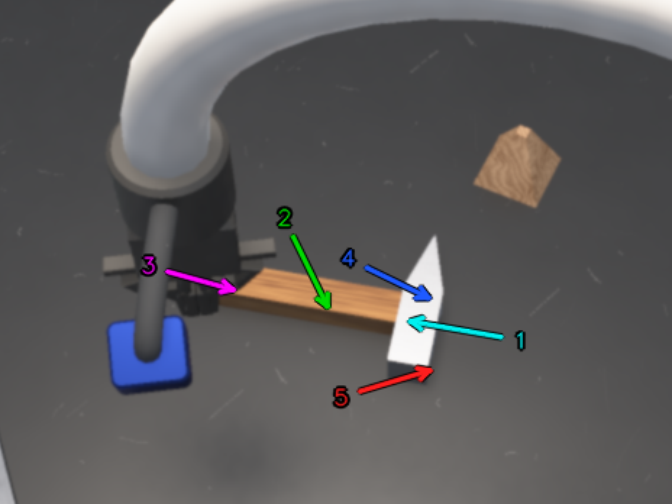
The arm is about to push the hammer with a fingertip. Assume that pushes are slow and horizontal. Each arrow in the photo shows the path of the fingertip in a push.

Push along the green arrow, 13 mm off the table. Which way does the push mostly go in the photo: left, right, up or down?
down

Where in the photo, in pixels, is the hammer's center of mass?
[407, 317]

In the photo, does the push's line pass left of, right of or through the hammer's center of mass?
Left of it

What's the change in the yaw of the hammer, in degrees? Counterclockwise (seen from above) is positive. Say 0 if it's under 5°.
20
